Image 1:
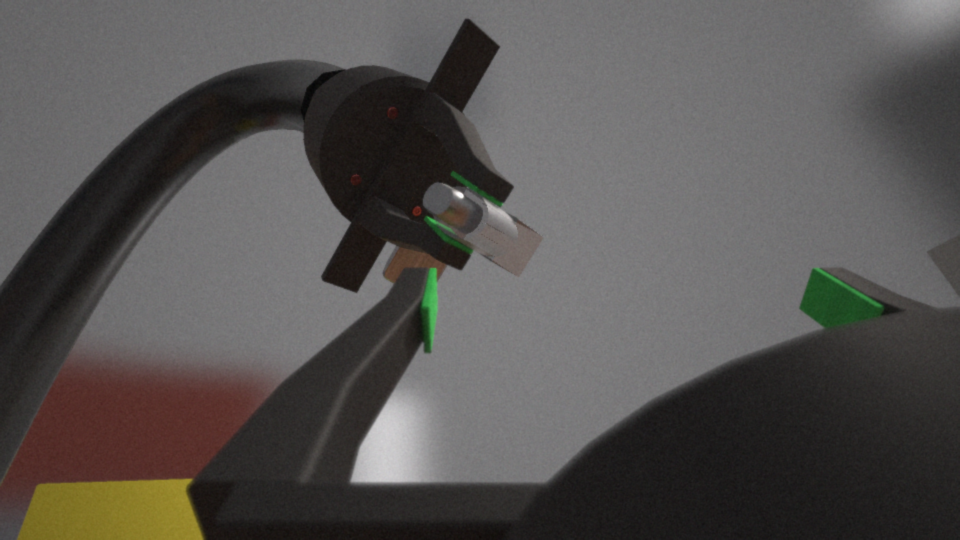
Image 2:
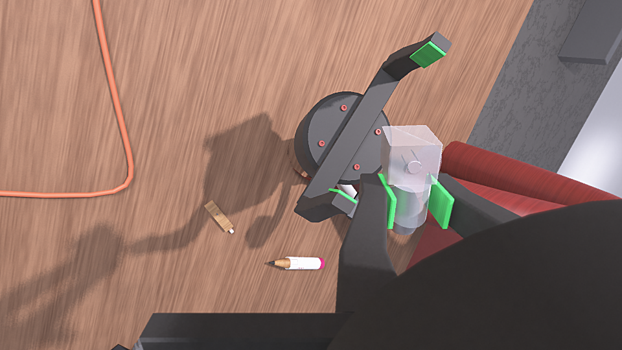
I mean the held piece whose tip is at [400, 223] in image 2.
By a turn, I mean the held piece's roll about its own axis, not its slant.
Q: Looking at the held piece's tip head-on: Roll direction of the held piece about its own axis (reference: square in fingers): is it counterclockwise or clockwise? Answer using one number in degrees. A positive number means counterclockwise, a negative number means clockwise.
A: 5
